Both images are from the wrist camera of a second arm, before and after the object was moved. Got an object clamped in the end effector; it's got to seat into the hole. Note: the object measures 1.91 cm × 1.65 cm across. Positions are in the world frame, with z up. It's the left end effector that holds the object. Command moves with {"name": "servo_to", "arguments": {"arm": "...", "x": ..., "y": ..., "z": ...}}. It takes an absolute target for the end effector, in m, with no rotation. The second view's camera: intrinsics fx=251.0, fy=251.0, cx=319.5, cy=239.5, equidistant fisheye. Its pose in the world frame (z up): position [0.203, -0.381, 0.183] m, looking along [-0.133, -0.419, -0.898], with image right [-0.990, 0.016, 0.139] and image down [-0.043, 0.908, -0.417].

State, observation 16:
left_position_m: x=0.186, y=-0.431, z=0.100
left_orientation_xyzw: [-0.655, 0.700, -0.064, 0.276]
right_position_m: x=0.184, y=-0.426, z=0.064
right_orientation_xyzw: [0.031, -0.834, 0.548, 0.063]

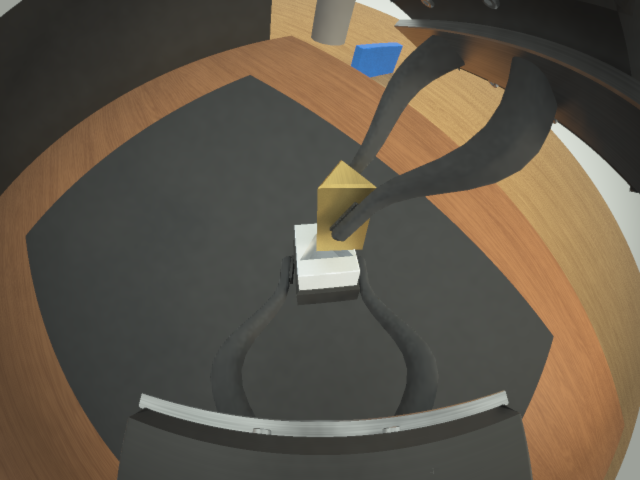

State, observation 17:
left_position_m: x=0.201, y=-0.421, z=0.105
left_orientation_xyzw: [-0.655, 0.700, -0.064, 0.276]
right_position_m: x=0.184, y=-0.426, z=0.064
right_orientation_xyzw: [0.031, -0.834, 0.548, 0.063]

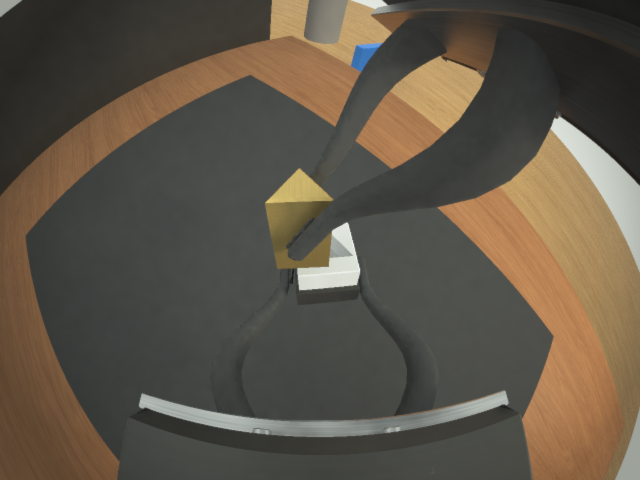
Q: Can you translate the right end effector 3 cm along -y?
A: {"name": "servo_to", "arguments": {"arm": "right", "x": 0.184, "y": -0.456, "z": 0.064}}
